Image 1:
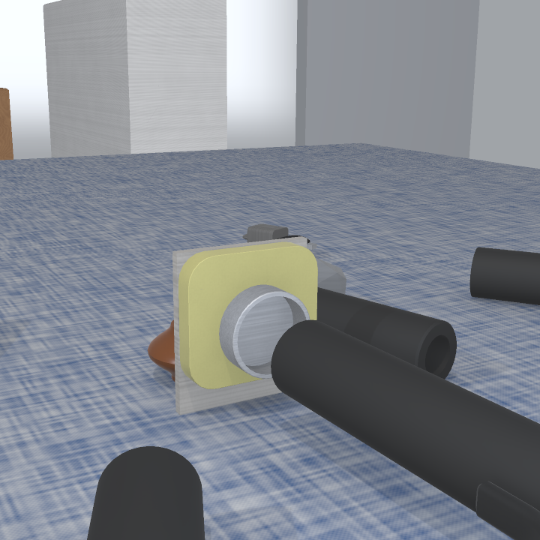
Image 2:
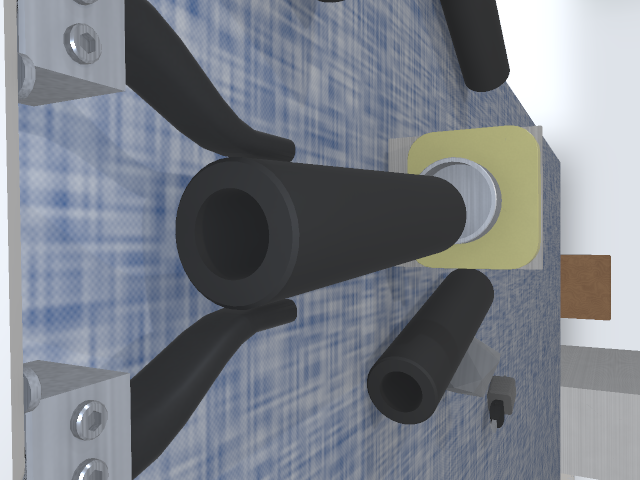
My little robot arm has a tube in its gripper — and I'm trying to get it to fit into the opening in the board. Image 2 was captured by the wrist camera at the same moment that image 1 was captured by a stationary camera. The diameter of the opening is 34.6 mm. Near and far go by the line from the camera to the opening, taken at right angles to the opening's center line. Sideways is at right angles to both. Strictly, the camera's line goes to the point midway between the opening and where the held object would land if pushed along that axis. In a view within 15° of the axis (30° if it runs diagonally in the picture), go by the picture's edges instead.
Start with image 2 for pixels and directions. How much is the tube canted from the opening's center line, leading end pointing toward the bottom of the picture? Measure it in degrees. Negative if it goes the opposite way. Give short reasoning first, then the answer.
Leading end at [427, 215]
50 mm back along its center line: [382, 219]
If it were straight, that would be at [385, 212]
The difference has a component of 7.4 px toward the bottom of the picture
At about 2.87 px/mm, that's 7.4 / 2.87 = 2.6 mm
Its tail end leans asin(2.6 / 50) = 3° that way, so its leading end points toward the top of the picture
Answer: -3
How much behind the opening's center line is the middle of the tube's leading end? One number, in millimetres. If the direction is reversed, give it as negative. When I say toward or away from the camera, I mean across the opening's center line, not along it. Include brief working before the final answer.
Image 2: leading end at [427, 215], opening at [451, 200]
Image 1: leading end at [304, 358], opening at [273, 335]
Let g be the gap along the axis, d the offset away from image 2's camera, and s the offset downward in image 2
s ≈ 7.4 mm
In image 2 it looks 8.8 mm out along the axis: 0.25 g + 0.97 d - 0.05 s = 8.8
In image 1 it looks 15.8 mm out along the axis: 0.58 g + 0.35 d + 0.73 s = 15.8
Solving: g = 14.5 mm, d = 5.7 mm
Answer: 5.7
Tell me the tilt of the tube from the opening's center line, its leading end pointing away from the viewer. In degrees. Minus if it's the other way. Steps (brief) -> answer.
If it were straight, the tube would be seen about 17° from end-on
It's seen about 18° from end-on
Its tail end leans 18 - 17 = 1° away from the viewer, so its leading end points toward the viewer
Answer: -1
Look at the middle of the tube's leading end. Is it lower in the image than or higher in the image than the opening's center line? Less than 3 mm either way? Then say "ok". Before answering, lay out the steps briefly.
Leading end at [427, 215], opening at [451, 200]
Gap along the axis ≈ 14.4 mm
Pushed straight in, it lands at [436, 215]
Its miss has a component of 16.7 px toward the bottom of the picture
Scale that way ≈ 2.25 px/mm
Offset = 16.7 / 2.25 = 7.4 mm
Answer: Lower
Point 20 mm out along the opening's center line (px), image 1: [298, 349]
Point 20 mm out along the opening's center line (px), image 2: [439, 198]
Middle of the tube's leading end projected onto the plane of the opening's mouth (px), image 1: [286, 348]
